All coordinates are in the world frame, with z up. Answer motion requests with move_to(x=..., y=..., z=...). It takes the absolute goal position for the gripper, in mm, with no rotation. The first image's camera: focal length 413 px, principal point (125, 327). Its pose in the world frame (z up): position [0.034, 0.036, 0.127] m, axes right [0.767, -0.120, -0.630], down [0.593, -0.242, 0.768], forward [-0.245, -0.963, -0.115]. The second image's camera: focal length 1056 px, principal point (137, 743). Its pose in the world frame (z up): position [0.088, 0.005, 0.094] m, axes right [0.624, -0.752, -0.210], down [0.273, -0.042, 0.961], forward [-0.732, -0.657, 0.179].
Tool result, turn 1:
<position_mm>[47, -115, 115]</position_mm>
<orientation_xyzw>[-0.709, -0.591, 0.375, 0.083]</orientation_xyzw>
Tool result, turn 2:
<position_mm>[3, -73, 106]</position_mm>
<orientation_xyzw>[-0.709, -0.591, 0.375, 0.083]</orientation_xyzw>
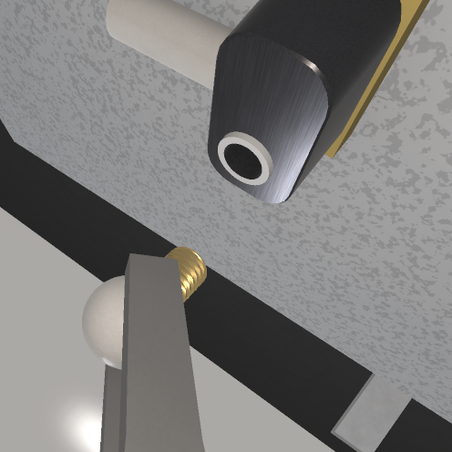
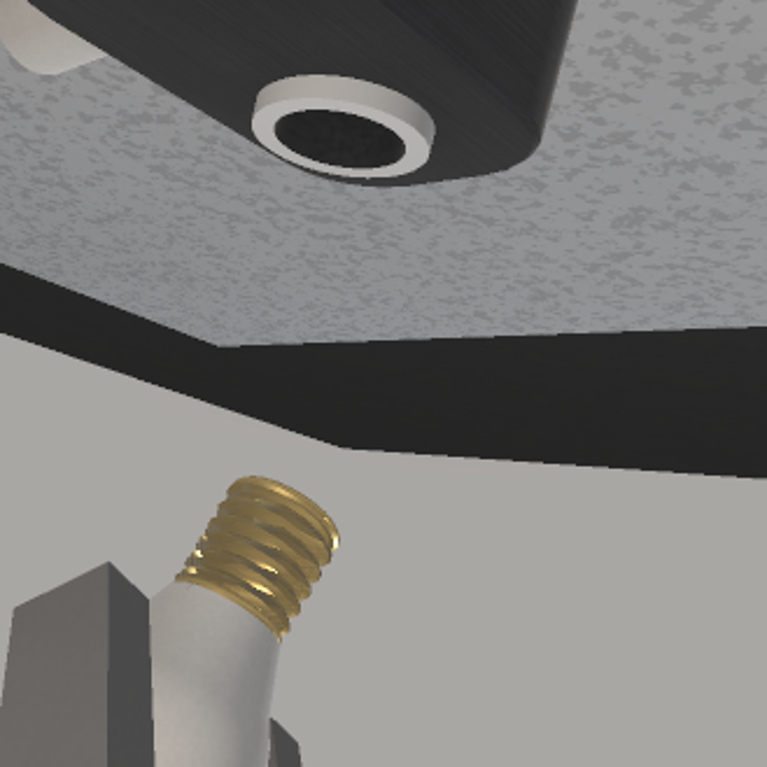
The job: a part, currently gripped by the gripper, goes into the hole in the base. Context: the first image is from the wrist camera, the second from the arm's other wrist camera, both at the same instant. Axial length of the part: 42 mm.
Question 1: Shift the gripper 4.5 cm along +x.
move_to(x=48, y=-73, z=106)
